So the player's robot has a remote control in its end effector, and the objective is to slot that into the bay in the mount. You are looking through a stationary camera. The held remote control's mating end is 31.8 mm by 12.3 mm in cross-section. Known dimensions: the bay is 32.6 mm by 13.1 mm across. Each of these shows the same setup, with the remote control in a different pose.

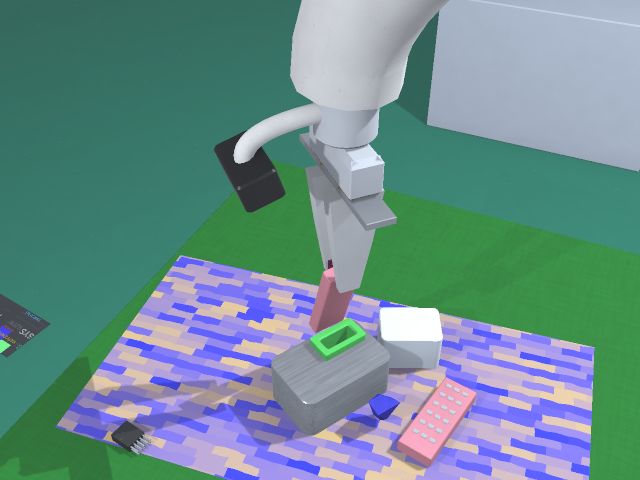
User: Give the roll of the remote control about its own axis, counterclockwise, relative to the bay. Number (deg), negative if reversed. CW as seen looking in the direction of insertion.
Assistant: -3
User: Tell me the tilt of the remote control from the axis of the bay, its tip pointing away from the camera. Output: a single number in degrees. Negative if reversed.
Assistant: 14
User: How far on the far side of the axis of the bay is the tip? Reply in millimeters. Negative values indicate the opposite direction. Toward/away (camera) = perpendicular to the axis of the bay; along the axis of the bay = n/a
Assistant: 15.6
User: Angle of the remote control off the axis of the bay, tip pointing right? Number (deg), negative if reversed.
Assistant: -9
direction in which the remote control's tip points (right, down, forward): [-0.14, 0.58, 0.80]

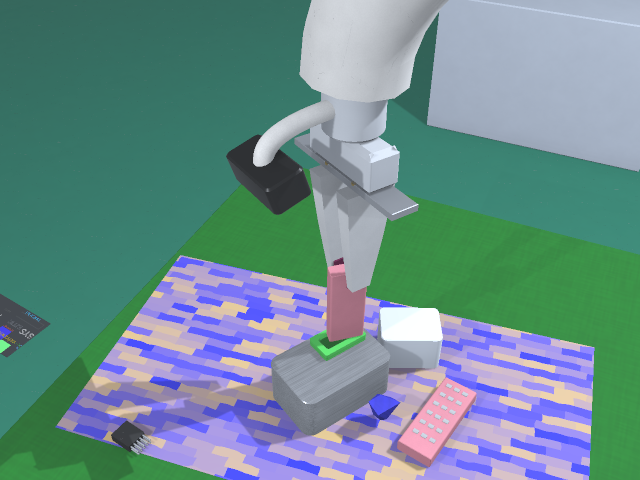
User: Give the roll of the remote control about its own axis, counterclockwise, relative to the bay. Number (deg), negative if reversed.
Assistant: -21
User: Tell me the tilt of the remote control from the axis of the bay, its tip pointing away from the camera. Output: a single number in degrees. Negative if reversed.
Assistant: 5
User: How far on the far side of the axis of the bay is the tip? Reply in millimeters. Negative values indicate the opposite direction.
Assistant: 2.7
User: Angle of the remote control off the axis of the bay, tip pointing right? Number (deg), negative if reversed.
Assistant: 0
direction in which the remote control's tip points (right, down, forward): [0.01, 0.71, 0.70]

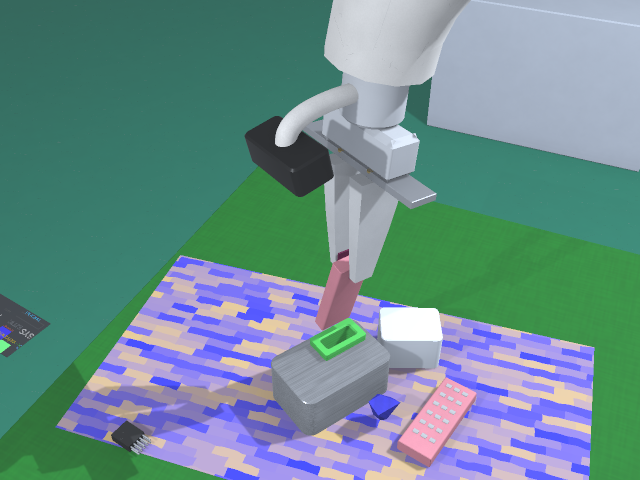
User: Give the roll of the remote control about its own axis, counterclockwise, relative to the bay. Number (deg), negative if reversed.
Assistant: 0
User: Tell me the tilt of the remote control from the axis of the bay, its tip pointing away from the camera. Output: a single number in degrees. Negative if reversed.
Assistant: 10
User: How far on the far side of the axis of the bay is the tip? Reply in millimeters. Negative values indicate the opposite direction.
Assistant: 7.4
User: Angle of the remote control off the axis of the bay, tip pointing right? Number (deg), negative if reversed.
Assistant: -10
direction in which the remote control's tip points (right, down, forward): [-0.16, 0.63, 0.76]
